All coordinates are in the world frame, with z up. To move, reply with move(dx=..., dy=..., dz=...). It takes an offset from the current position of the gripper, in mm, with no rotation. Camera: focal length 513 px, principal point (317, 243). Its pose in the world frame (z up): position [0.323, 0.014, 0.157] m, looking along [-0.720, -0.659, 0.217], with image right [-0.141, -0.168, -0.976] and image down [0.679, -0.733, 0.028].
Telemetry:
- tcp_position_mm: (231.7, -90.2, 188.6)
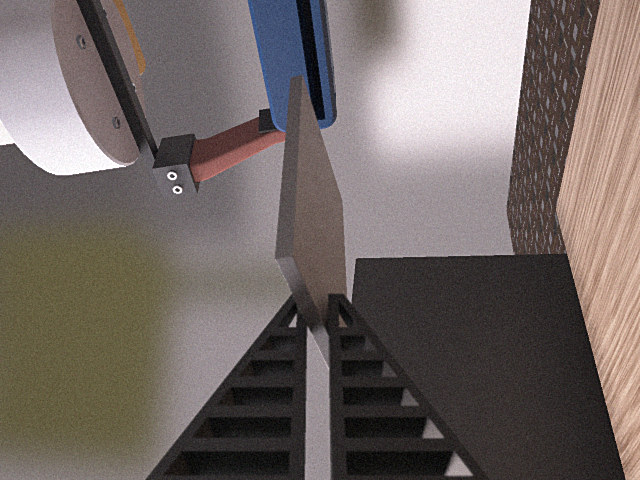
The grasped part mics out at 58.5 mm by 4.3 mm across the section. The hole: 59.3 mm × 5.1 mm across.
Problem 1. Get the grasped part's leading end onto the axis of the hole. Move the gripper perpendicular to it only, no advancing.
move(dx=-0.1, dy=25.7, dz=-0.9)
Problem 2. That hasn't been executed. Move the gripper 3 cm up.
move(dx=0.0, dy=0.0, dz=30.0)
